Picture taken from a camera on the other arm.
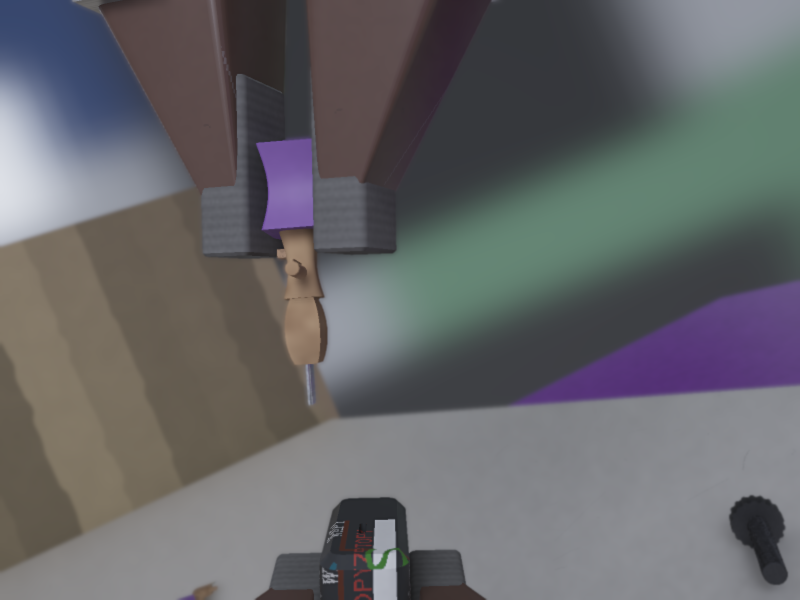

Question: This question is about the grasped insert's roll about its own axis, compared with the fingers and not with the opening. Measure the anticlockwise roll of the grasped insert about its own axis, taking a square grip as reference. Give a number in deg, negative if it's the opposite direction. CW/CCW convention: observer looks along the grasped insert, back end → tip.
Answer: 19.6
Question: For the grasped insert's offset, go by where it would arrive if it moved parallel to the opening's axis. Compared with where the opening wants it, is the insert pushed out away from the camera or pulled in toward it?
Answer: Pushed out
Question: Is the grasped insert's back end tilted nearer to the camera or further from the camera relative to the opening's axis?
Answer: further
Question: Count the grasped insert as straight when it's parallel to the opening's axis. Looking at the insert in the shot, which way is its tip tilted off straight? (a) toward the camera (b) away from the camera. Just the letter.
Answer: a
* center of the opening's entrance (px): x=362, y=528
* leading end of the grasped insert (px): x=312, y=404
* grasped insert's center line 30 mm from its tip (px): x=298, y=204
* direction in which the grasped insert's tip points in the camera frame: [0.08, 1.00, -0.04]
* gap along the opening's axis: 17 mm
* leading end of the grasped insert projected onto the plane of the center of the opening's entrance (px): x=314, y=519
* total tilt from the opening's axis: 4.8°
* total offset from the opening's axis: 9 mm
